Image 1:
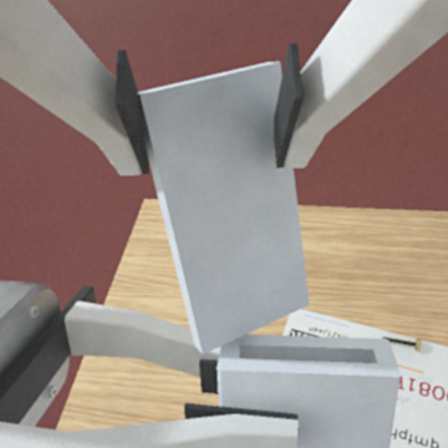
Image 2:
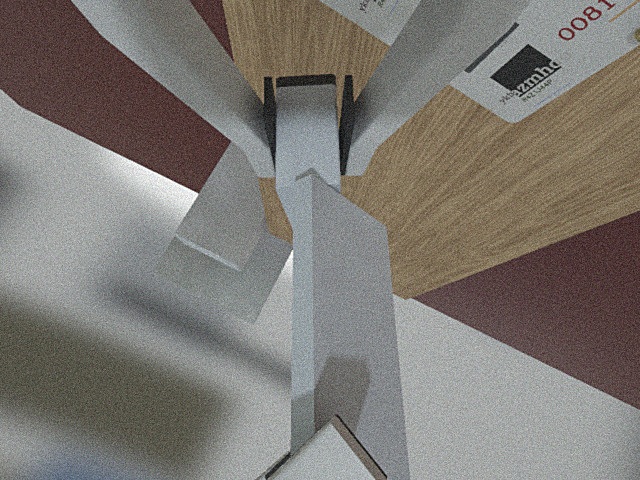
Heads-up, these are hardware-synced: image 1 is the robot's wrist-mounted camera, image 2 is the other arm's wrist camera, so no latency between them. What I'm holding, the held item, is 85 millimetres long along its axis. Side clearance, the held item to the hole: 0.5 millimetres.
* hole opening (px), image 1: [305, 353]
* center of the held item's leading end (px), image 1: [254, 325]
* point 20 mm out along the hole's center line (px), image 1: [308, 302]
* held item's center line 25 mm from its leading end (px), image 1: [242, 262]
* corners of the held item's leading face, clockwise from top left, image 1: [194, 345], [299, 298], [309, 305], [202, 355]
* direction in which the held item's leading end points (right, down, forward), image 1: [0.18, 0.90, 0.41]
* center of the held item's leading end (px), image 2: [345, 206]
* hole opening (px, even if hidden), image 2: [314, 216]
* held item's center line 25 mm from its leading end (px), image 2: [349, 280]
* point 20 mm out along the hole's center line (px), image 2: [315, 268]
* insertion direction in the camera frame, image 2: [-0.03, -0.97, 0.26]
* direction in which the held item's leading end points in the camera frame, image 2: [-0.02, -0.92, 0.39]
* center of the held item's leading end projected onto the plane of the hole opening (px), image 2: [344, 197]
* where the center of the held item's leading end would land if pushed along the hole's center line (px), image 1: [254, 332]

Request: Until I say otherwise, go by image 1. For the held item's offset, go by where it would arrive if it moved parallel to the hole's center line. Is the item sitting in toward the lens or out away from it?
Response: out

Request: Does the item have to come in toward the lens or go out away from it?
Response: in

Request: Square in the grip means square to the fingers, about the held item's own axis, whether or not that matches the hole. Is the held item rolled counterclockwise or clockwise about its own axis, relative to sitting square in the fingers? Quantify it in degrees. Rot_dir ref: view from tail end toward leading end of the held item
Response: 25.6° counterclockwise

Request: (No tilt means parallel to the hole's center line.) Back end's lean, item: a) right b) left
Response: b

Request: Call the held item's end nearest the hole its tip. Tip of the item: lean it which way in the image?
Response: Left

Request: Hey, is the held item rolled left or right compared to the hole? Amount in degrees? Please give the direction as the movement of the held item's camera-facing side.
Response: 33.6° right

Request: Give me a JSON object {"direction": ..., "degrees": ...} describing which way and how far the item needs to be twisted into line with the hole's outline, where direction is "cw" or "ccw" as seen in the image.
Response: {"direction": "cw", "degrees": 33.6}

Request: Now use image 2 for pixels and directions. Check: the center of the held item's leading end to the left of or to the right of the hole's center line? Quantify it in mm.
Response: 11.0 mm right

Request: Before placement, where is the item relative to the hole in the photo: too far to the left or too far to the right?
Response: It's too far to the right.
